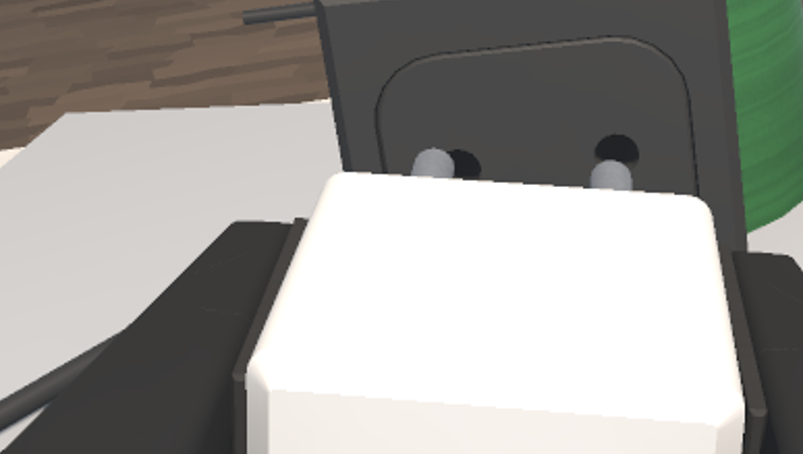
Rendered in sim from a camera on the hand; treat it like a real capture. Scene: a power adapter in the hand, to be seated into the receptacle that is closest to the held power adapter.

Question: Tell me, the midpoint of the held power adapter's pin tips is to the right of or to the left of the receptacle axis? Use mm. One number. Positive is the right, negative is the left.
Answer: -1.6
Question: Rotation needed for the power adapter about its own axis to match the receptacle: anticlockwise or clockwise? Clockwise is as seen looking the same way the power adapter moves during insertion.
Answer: Anticlockwise
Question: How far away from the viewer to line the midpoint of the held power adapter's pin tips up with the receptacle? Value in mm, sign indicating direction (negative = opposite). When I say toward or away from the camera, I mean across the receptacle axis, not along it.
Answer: 6.3
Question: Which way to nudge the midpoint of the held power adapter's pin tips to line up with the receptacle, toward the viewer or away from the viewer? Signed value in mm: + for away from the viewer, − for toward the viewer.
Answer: 6.3
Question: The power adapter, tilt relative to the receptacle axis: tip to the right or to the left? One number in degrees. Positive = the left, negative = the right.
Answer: -1.0
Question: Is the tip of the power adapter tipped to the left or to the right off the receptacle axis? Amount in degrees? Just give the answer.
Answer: 1.0 degrees right
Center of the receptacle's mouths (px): (537, 162)
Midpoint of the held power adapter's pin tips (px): (522, 171)
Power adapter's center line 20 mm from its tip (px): (511, 262)
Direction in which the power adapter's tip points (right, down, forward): [0.08, -0.28, 0.96]
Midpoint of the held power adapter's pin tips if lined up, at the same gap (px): (534, 224)
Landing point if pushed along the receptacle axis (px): (526, 112)
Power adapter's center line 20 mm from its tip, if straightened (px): (515, 263)
